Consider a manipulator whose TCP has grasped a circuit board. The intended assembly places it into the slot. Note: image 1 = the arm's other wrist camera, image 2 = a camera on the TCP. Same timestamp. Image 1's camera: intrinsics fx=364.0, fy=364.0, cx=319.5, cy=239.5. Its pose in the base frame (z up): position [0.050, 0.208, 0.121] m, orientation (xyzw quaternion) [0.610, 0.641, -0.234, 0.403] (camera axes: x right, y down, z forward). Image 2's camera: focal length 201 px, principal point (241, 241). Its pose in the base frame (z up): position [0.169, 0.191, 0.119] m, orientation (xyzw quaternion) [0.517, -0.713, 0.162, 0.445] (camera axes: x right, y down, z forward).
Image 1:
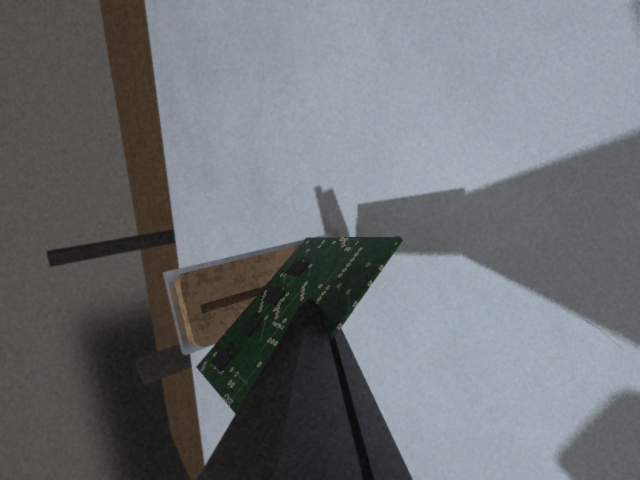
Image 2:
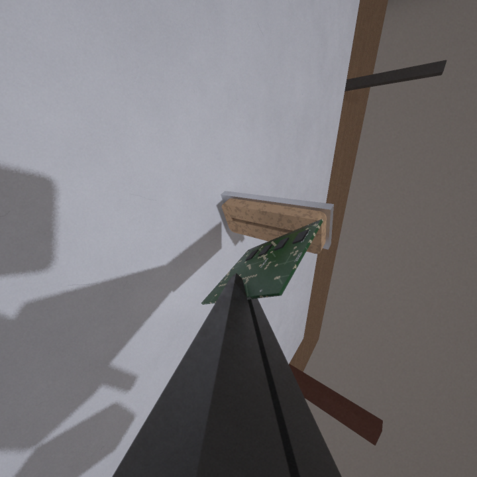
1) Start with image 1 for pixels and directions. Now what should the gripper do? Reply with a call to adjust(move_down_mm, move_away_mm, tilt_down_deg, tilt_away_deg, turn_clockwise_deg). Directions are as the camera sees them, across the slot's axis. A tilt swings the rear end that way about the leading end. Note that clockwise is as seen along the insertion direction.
adjust(-4.6, 14.0, -8, 1, 34)
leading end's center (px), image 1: (256, 297)
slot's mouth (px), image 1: (277, 286)
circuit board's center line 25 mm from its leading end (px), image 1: (284, 307)
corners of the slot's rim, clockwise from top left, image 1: (200, 304), (336, 264), (337, 271), (202, 313)
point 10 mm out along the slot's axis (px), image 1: (287, 285)
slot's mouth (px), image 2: (267, 227)
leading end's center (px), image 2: (279, 237)
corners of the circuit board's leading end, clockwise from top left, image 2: (249, 249), (320, 219), (321, 221), (250, 250)
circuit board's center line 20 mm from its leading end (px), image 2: (265, 255)
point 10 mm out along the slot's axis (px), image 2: (260, 235)
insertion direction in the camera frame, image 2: [0.55, -0.65, 0.53]
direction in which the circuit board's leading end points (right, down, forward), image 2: [0.54, -0.56, 0.63]
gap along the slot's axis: 0.009 m
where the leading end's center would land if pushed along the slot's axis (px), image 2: (284, 229)
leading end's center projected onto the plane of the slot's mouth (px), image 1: (248, 298)

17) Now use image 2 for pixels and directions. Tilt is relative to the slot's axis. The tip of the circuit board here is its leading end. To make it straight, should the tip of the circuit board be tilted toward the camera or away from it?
The tip should be tilted 8° toward the camera.
